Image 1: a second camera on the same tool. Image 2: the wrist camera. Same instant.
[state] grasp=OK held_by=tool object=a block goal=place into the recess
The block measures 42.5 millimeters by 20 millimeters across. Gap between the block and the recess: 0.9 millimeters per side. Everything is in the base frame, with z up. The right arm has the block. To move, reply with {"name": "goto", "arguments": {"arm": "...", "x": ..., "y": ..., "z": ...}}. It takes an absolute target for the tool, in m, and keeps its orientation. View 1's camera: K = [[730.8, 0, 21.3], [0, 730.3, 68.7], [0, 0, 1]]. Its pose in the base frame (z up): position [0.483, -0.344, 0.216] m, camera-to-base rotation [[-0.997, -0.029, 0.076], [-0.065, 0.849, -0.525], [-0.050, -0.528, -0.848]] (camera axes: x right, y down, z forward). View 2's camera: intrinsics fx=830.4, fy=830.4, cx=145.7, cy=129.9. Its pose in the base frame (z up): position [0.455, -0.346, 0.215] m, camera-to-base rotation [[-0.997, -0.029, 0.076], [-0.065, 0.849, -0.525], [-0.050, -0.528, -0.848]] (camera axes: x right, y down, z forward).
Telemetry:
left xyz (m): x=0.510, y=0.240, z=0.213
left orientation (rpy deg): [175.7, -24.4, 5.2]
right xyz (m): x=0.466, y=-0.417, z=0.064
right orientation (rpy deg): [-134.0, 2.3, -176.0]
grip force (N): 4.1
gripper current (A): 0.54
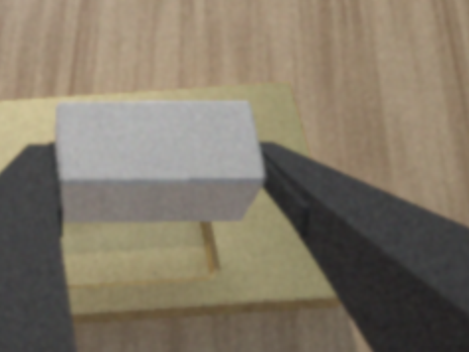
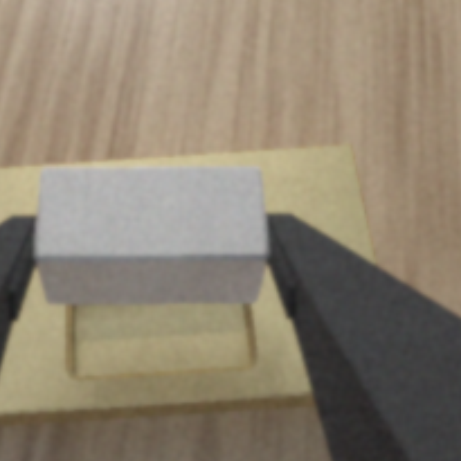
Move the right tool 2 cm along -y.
{"name": "goto", "arguments": {"arm": "right", "x": 0.466, "y": -0.437, "z": 0.064}}

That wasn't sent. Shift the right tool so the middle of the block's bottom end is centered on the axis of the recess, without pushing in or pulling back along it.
{"name": "goto", "arguments": {"arm": "right", "x": 0.466, "y": -0.418, "z": 0.064}}
